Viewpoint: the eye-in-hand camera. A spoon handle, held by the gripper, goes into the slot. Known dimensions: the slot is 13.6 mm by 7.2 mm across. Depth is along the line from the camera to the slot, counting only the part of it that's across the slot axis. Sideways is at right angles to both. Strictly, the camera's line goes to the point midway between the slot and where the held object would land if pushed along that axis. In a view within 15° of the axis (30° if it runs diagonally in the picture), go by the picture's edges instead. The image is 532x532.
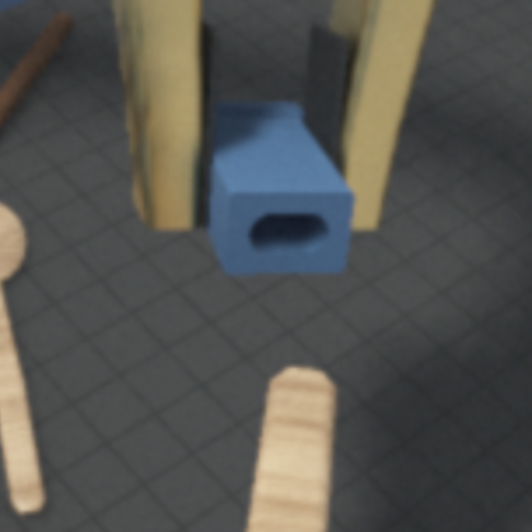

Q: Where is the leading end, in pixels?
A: [304, 375]
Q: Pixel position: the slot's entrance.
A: [289, 233]
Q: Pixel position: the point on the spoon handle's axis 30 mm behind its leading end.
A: [291, 494]
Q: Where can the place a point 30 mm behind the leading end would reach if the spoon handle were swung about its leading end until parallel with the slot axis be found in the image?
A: [359, 491]
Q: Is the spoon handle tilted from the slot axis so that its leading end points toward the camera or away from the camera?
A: Away
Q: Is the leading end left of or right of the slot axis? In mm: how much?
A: Left, 8.2 mm
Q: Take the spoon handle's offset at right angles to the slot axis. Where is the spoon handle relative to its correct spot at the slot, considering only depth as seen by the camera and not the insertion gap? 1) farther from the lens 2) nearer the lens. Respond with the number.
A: 1
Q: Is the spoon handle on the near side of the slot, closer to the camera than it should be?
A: No
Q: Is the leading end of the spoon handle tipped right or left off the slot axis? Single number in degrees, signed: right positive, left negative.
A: 16
